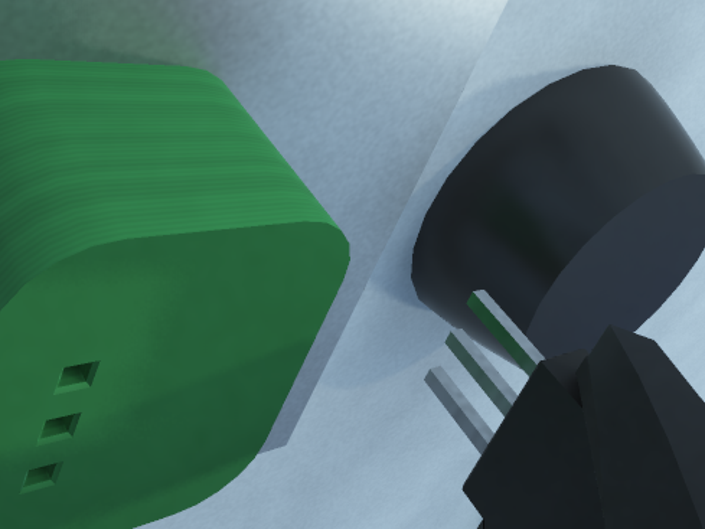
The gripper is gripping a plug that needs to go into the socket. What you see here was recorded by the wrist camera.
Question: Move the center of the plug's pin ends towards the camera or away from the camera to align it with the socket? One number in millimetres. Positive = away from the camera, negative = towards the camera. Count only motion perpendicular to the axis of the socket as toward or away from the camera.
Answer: -22

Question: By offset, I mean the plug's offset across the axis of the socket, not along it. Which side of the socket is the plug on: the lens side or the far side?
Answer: the far side

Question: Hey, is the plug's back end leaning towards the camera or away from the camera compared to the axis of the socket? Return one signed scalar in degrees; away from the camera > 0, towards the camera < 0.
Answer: 0

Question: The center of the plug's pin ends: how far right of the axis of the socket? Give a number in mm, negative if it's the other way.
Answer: 30

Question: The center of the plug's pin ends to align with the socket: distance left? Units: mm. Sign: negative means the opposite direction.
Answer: 30

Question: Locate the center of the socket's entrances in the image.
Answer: (58, 429)

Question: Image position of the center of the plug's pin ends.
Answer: (453, 335)

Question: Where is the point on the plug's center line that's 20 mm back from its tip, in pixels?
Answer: (593, 506)

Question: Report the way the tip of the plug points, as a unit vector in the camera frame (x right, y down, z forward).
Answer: [-0.58, -0.56, 0.59]

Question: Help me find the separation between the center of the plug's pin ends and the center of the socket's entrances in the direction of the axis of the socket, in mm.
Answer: 2 mm

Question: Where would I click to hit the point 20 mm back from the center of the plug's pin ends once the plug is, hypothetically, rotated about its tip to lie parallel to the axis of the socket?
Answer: (593, 506)

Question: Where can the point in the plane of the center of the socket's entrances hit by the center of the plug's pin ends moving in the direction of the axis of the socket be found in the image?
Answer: (442, 322)
